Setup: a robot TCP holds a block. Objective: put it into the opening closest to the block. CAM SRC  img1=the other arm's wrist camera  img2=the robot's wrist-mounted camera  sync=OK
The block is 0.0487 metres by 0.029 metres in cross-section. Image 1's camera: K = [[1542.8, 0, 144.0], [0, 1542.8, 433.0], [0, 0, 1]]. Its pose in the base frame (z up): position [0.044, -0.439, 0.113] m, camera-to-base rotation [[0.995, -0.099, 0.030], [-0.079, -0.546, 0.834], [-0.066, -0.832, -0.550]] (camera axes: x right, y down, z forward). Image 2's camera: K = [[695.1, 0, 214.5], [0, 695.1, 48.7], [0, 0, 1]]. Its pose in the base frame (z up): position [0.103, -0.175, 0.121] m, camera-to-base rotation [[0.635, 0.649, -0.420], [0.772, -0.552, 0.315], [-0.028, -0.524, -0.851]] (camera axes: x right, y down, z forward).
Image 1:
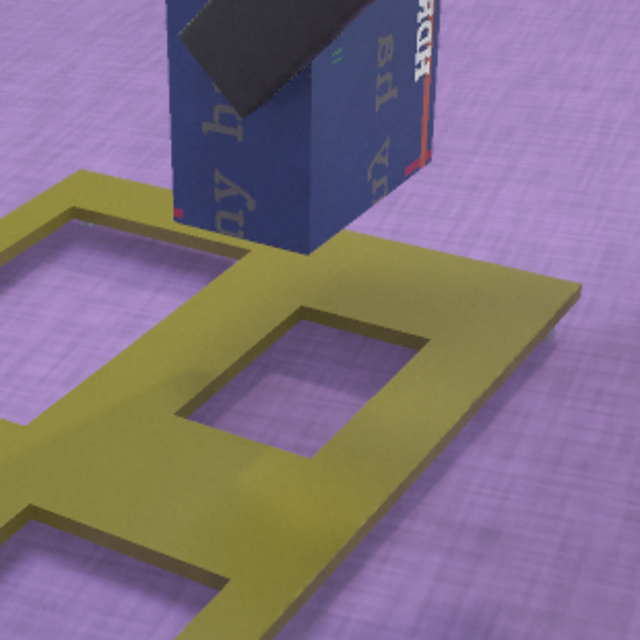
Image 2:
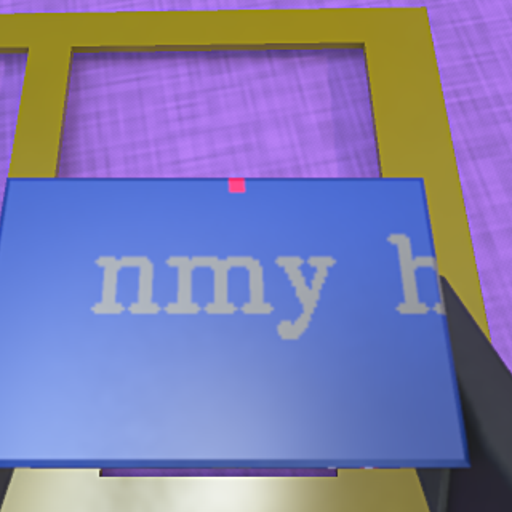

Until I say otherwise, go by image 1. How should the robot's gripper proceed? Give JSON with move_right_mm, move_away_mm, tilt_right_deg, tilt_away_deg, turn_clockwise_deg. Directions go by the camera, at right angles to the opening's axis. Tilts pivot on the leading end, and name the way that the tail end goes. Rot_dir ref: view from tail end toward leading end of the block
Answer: {"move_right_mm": -0.5, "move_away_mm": -0.2, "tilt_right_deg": -1, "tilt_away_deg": -1, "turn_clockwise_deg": 0}
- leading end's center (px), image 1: (306, 193)
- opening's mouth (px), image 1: (305, 375)
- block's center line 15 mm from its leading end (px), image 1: (307, 119)
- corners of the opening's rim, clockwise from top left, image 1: (172, 414), (301, 305), (431, 339), (310, 458)
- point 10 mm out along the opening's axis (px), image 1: (305, 334)
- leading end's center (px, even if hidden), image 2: (214, 373)
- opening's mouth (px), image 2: (217, 394)
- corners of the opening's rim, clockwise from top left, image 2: (110, 321), (325, 319), (338, 476), (99, 476)
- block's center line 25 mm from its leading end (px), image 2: (214, 352)
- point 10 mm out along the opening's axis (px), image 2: (216, 389)
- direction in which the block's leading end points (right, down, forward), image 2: [0.00, 0.52, 0.85]
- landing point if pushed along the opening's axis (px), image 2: (219, 396)
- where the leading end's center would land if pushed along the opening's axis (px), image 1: (308, 375)

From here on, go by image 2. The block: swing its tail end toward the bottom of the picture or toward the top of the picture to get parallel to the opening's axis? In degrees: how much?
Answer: 0 deg
